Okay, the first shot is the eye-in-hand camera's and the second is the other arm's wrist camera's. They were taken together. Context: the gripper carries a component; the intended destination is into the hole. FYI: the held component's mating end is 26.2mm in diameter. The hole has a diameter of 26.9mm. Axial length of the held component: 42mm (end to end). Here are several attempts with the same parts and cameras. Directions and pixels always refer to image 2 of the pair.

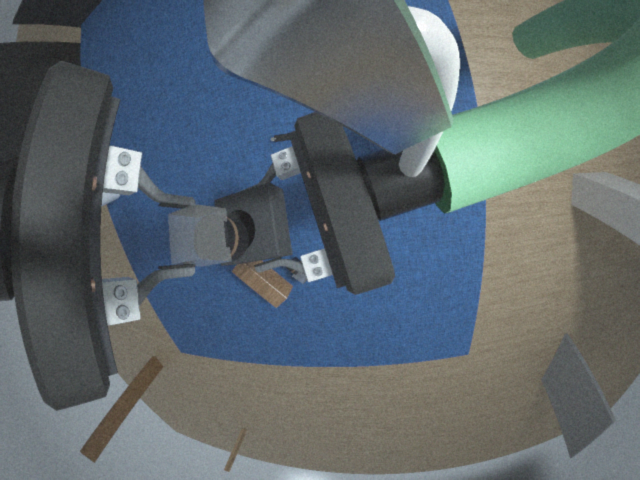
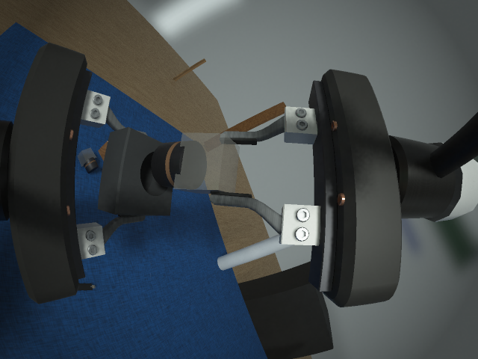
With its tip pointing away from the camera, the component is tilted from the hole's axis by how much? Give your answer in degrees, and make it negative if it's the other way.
0
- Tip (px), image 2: (166, 164)

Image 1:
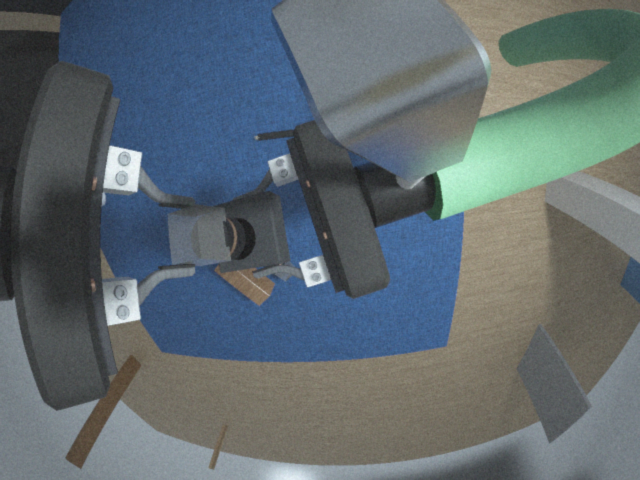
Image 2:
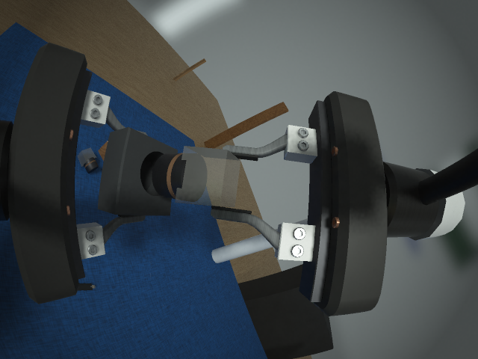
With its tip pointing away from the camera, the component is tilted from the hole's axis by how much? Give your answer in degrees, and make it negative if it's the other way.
-2
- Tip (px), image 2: (166, 175)

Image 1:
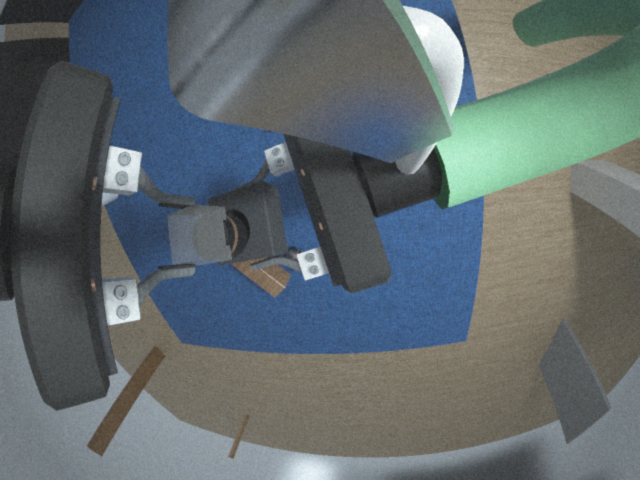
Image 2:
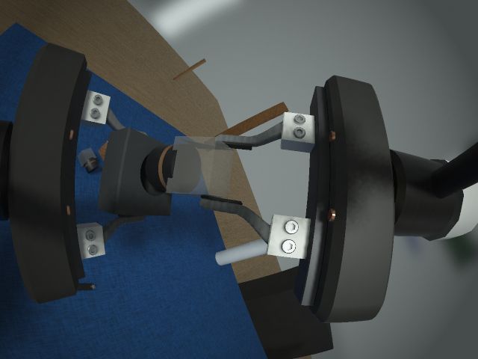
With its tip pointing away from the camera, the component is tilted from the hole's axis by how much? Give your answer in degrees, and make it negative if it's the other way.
1
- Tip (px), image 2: (160, 167)

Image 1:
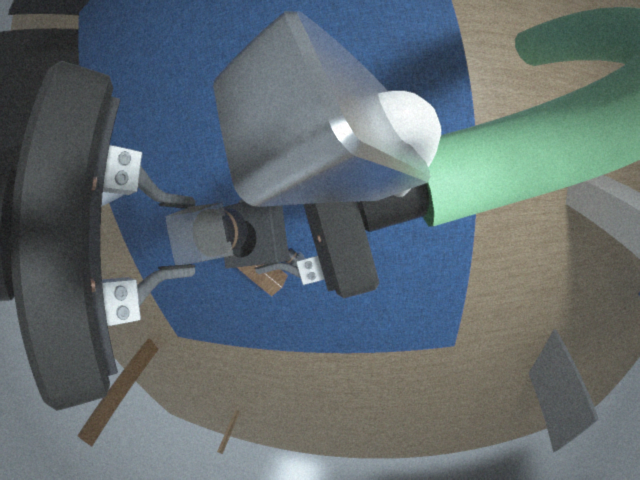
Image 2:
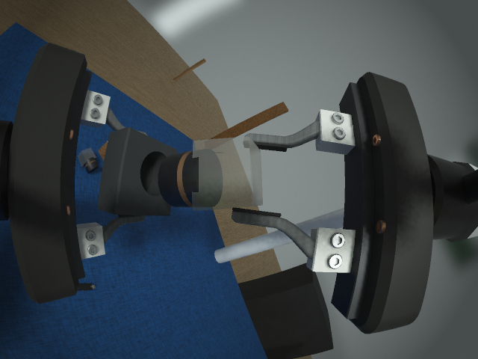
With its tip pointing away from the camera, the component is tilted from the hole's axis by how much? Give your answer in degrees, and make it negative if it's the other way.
-2
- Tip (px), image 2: (174, 180)
